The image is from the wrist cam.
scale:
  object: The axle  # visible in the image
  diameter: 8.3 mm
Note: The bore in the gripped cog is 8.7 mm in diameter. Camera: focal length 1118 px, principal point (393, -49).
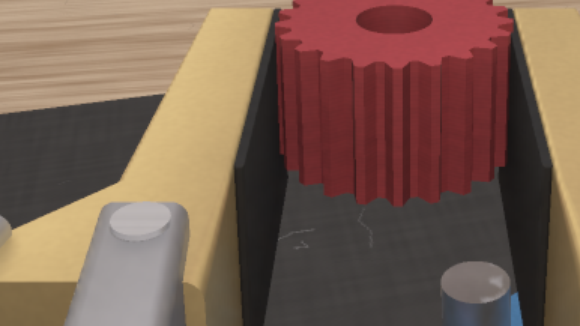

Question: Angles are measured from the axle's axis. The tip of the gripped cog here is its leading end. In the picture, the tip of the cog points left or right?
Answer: left

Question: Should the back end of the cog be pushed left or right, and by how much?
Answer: Left, 2°

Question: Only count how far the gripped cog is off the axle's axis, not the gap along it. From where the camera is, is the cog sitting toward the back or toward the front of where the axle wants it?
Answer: back

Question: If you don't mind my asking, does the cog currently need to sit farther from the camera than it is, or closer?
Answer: closer

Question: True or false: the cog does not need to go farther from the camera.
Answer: True

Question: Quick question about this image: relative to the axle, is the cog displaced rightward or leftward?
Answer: It's displaced leftward.
